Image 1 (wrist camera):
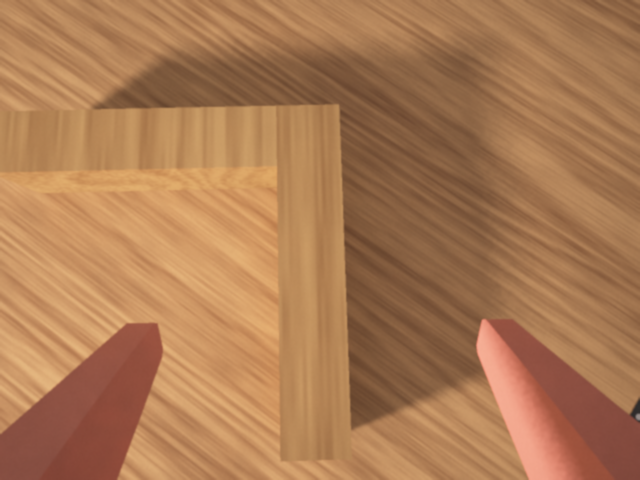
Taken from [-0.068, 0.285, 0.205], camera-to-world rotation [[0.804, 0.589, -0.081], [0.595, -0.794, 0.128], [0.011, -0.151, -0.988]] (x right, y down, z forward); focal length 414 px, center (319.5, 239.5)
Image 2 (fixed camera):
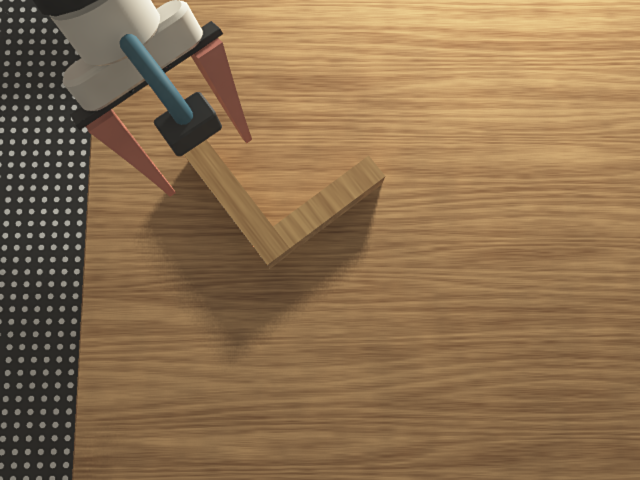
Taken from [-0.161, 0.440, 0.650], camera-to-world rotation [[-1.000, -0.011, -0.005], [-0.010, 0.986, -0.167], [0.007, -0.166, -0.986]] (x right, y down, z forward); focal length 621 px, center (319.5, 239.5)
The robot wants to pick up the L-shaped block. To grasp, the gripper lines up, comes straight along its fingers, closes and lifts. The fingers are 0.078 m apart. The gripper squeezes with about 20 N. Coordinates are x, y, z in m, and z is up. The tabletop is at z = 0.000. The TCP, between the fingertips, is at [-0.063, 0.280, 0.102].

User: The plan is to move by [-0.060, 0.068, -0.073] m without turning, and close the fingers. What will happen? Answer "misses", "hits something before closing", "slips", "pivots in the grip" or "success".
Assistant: hits something before closing

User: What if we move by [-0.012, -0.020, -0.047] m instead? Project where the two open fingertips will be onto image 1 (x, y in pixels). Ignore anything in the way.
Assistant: [145, 351] and [367, 349]

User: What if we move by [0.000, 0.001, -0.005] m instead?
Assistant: [170, 330] and [474, 327]
